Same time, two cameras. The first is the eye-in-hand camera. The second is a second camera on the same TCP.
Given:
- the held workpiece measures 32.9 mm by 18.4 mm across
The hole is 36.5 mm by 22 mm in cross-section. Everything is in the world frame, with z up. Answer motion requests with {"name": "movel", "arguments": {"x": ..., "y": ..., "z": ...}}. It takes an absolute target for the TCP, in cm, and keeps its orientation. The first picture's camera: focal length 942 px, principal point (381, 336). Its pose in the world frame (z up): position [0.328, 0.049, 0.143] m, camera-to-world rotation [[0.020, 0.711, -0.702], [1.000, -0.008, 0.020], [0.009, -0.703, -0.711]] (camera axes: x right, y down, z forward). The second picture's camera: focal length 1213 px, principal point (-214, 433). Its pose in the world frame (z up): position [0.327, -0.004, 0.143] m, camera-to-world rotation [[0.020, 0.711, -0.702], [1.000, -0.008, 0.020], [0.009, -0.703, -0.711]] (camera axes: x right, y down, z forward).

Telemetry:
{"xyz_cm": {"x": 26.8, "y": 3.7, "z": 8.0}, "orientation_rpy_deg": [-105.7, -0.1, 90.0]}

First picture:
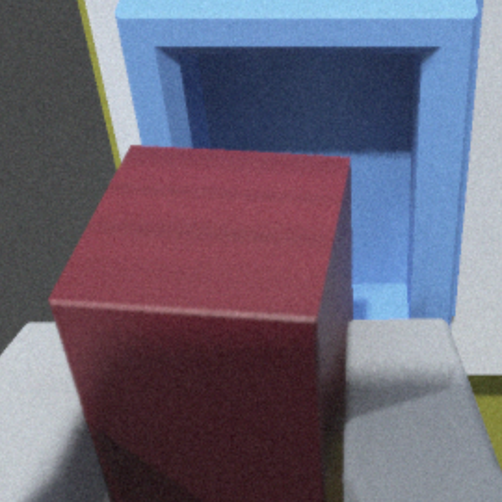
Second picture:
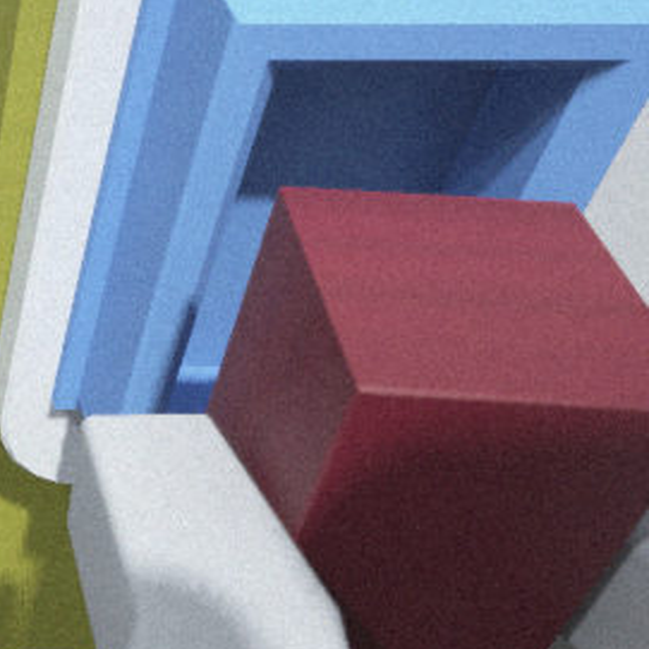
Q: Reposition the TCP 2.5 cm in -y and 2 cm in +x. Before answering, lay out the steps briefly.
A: Now at {"x": 26.8, "y": 3.7, "z": 8.0}
Move by {"x": 2.0, "y": -2.5, "z": 0.0}
x: 26.8 + 2.0 = 28.8
y: 3.7 - 2.5 = 1.2
z: 8.0 + 0.0 = 8.0
Answer: {"name": "movel", "arguments": {"x": 28.8, "y": 1.2, "z": 8.0}}
